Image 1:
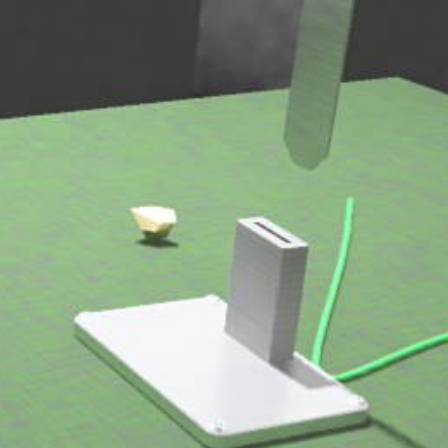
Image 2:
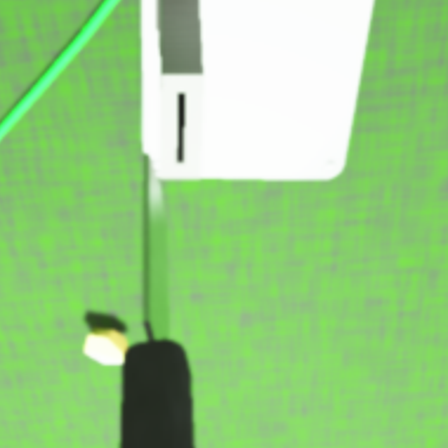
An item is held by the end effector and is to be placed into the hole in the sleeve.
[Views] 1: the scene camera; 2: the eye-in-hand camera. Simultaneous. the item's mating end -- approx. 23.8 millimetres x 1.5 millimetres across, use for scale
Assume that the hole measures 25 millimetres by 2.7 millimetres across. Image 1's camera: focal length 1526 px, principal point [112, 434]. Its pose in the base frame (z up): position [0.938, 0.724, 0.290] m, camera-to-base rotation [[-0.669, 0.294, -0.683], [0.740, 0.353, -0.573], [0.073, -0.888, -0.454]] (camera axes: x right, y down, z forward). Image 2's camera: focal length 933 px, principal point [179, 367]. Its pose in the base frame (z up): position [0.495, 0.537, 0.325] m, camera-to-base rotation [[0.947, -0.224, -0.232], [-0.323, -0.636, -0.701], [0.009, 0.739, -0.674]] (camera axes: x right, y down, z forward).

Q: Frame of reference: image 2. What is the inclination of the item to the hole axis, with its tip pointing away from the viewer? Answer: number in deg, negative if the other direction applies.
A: 3

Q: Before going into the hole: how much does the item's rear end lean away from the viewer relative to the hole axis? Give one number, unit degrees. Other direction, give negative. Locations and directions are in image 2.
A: -3

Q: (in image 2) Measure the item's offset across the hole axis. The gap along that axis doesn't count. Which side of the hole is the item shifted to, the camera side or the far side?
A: The camera side, 4.4 mm.

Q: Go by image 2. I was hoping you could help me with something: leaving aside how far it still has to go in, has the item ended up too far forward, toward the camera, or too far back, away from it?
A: forward

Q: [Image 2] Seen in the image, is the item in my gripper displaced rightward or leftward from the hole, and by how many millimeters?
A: Leftward, 7.3 mm

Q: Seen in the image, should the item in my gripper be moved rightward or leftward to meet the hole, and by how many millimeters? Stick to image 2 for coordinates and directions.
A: Rightward, 7.3 mm

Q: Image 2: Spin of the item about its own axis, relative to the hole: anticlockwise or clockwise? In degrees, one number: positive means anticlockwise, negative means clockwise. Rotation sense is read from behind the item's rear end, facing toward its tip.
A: 12

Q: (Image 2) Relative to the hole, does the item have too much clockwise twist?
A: No.
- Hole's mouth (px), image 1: [272, 232]
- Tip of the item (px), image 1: [302, 166]
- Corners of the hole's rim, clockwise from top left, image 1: [253, 222], [258, 222], [292, 242], [286, 243]
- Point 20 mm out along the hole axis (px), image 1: [278, 185]
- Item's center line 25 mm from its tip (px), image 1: [311, 106]
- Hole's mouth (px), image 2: [181, 129]
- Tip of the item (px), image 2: [155, 174]
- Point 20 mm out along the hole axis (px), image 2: [181, 169]
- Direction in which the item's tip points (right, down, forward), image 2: [-0.02, -0.70, 0.72]
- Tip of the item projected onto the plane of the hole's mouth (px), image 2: [156, 116]
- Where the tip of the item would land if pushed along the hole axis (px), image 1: [293, 234]
